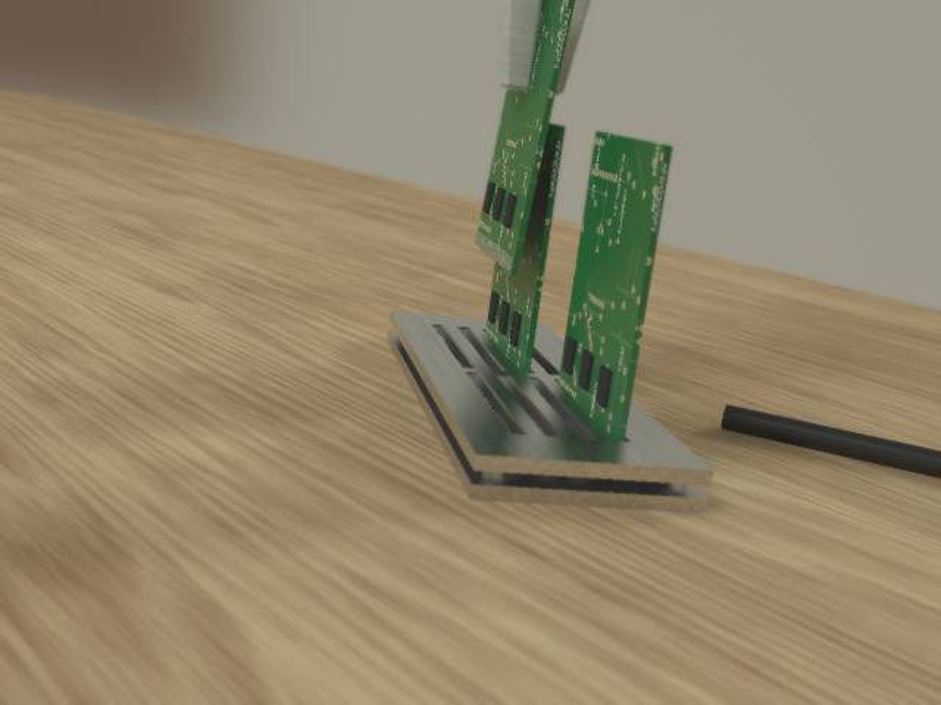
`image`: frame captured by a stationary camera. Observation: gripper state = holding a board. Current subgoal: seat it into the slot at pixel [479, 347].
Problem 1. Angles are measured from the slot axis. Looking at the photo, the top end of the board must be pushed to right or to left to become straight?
left
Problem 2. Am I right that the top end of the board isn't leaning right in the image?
No
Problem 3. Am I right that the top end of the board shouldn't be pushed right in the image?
Yes
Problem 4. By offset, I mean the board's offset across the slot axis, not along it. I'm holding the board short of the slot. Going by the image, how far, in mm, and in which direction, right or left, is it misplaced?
0.7 mm, right
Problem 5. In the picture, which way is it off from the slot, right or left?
right
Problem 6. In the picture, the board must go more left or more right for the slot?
More left
